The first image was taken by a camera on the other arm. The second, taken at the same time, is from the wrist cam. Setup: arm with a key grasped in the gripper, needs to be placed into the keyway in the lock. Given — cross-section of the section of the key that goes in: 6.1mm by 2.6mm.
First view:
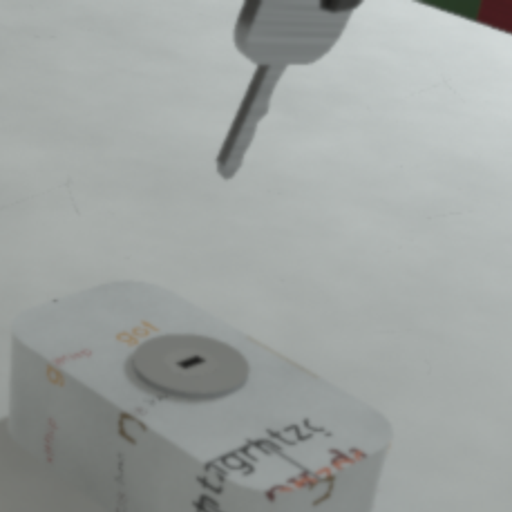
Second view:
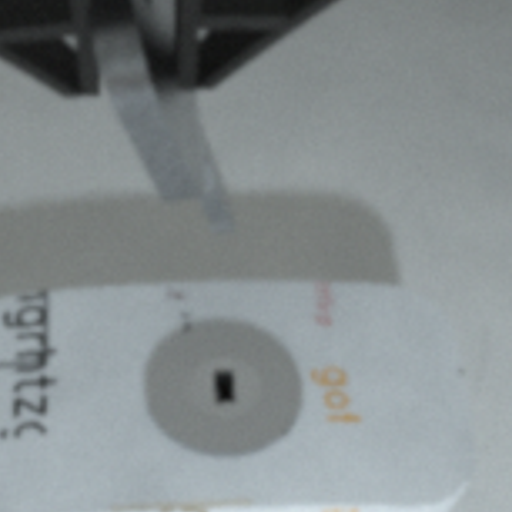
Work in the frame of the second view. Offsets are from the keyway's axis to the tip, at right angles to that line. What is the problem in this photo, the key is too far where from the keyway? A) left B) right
A
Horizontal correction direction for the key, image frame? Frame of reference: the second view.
right
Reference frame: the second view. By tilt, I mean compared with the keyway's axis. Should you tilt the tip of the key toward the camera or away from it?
toward
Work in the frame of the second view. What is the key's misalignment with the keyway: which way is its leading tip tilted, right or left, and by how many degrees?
Right, 12 degrees
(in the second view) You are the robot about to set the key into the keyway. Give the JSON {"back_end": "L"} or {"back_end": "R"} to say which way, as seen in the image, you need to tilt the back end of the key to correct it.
{"back_end": "R"}
